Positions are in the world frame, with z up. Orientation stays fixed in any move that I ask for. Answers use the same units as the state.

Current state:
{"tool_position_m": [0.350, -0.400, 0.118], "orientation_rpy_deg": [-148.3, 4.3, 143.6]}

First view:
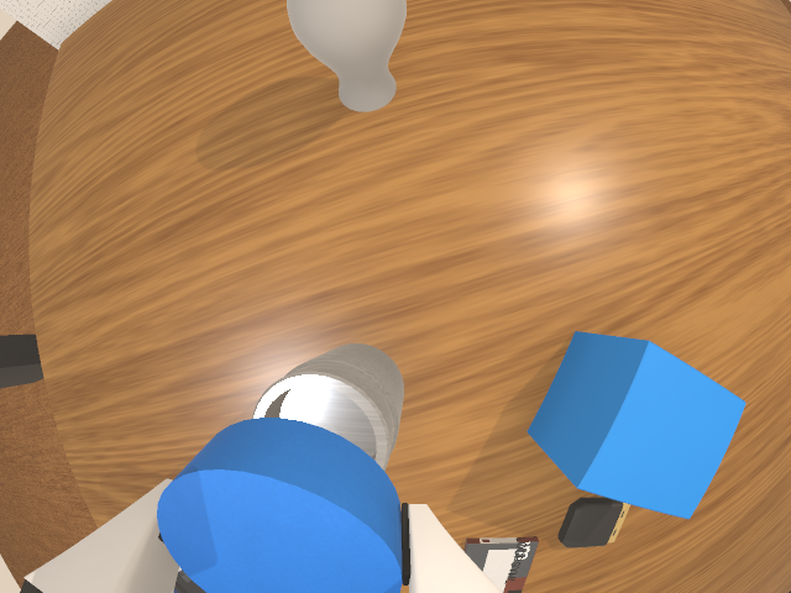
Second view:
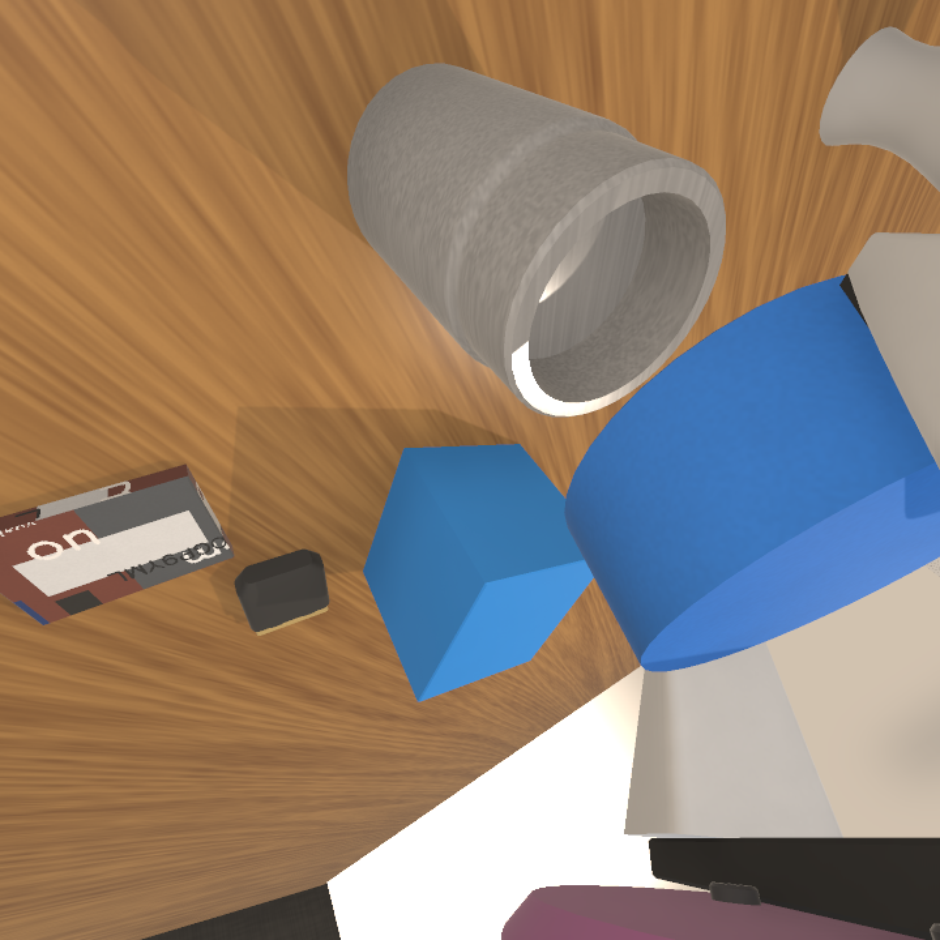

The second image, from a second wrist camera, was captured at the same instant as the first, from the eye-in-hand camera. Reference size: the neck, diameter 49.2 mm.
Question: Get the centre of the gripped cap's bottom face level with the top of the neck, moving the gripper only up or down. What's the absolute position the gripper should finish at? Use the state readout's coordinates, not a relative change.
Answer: [0.350, -0.400, 0.085]
